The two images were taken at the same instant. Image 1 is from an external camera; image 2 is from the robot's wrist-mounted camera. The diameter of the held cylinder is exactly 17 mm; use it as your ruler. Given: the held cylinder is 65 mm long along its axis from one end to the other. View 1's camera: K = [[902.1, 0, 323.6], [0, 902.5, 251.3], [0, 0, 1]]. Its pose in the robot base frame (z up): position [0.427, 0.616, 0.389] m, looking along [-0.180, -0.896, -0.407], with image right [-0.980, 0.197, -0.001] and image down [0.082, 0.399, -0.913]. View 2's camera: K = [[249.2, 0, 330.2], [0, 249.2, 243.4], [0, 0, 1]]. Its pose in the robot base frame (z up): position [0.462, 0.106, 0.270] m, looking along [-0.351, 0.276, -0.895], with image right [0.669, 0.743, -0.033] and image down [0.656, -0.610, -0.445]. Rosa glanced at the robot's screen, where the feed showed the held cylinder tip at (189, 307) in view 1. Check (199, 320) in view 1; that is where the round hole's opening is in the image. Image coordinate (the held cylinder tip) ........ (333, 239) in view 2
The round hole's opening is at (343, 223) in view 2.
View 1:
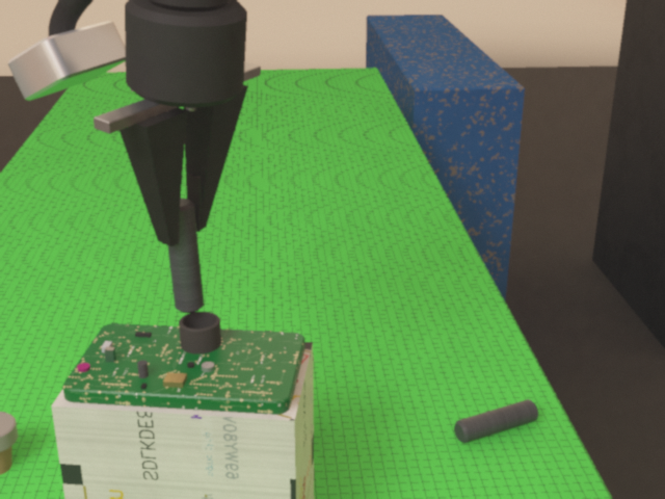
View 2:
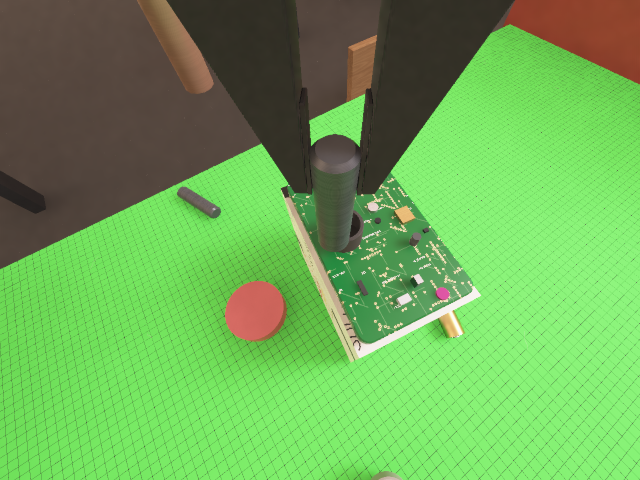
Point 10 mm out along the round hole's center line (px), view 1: (198, 304)
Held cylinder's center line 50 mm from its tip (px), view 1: (181, 228)
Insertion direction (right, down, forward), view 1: [0.00, 0.91, 0.41]
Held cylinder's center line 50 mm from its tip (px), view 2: (334, 180)
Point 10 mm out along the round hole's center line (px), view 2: (344, 214)
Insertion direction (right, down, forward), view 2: [0.03, 0.45, 0.89]
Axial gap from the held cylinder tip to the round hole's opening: 2.5 mm
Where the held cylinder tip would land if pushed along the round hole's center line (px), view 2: (333, 241)
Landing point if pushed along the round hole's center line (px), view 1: (190, 311)
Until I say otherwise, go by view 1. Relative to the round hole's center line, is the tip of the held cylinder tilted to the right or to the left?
Right
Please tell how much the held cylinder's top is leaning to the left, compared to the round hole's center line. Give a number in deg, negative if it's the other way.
+2
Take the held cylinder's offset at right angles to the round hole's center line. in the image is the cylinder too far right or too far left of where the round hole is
too far left
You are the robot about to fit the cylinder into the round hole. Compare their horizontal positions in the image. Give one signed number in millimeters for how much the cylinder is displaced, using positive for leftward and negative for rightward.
+4.9 mm
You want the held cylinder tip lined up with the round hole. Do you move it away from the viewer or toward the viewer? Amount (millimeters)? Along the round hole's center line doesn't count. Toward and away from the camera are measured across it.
Toward, 11.9 mm
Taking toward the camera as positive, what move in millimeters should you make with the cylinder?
11.9 mm
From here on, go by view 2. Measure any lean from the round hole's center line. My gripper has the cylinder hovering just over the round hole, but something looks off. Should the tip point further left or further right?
Further right.
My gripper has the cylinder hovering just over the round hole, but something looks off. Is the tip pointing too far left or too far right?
Too far left.
